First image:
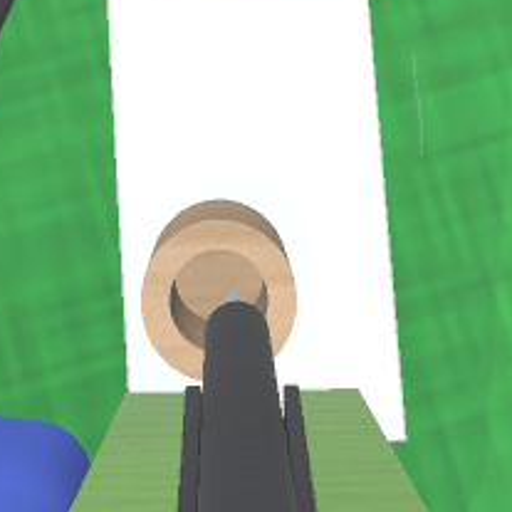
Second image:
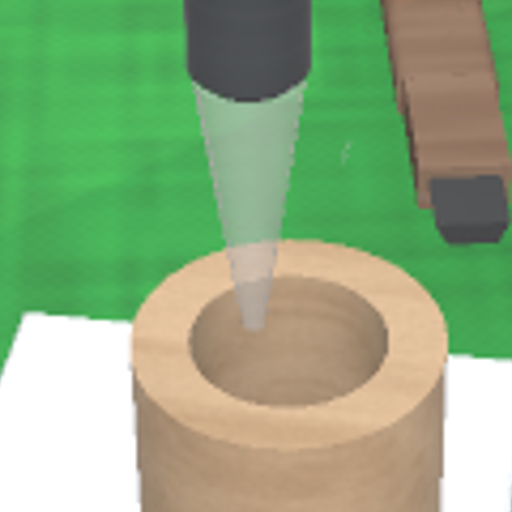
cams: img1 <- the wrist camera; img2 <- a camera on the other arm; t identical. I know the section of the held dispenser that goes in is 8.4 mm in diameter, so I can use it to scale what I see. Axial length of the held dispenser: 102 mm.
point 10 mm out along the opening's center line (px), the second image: (287, 241)
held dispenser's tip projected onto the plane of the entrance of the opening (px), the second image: (253, 345)
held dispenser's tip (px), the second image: (253, 325)
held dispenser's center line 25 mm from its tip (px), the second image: (248, 57)
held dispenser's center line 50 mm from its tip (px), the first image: (240, 389)
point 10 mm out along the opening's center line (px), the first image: (218, 313)
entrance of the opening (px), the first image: (218, 300)
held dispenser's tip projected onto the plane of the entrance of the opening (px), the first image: (234, 292)
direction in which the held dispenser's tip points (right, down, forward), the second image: [-0.02, 0.81, 0.59]
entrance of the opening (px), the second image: (289, 339)
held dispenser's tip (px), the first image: (234, 294)
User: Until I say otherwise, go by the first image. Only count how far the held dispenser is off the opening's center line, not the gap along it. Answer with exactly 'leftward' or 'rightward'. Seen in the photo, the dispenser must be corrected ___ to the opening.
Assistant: leftward
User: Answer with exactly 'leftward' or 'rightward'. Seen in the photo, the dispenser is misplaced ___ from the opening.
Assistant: rightward
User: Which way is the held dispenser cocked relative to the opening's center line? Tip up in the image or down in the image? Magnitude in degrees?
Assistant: up, 2°
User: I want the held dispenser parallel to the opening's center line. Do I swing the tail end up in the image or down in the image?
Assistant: up
